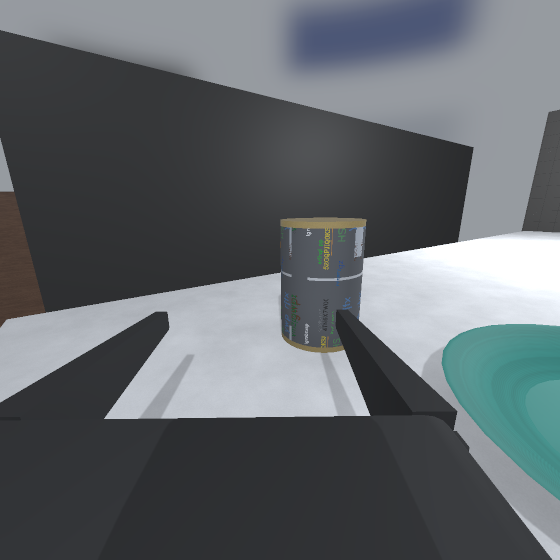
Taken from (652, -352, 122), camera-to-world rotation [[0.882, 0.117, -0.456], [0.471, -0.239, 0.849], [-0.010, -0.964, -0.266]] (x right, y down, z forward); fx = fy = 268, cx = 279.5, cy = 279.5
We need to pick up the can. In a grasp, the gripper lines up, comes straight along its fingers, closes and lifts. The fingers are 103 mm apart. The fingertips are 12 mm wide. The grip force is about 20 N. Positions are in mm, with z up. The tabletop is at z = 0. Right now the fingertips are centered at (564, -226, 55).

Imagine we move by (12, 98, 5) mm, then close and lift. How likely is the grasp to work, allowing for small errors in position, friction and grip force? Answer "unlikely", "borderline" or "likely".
likely

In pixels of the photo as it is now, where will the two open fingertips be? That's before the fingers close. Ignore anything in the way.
(267, 277) and (381, 276)

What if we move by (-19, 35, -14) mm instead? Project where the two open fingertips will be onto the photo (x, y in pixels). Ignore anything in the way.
(191, 315) and (324, 313)

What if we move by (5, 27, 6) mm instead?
(205, 299) and (355, 297)

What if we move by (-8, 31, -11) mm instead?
(198, 316) and (337, 314)

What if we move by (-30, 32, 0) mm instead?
(175, 297) and (309, 295)

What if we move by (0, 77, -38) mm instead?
(244, 327) and (359, 326)

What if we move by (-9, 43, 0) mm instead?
(206, 297) and (341, 295)

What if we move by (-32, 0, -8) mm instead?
(137, 321) and (289, 320)

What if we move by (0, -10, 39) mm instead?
(144, 259) and (333, 257)
